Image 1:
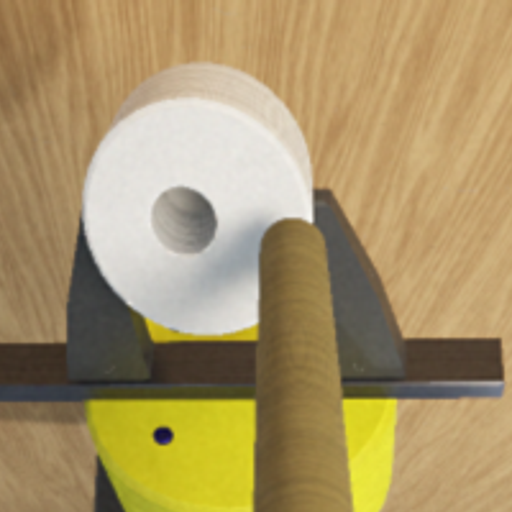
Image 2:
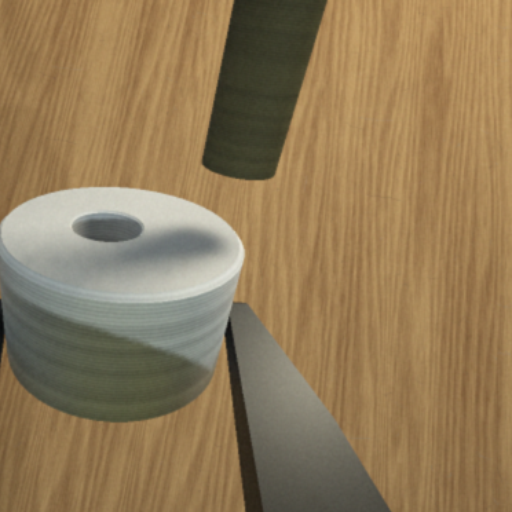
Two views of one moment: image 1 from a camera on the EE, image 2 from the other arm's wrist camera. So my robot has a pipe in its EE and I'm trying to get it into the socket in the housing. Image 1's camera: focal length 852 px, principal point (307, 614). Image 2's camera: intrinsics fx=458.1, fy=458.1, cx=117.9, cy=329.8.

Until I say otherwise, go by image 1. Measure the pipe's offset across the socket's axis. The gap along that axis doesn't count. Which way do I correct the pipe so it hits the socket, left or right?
left
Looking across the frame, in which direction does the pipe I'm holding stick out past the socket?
To the right.
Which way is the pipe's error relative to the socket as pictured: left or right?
Right
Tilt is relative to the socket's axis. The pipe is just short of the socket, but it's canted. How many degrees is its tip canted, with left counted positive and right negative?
+2°
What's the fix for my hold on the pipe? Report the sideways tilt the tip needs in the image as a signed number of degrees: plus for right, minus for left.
2°
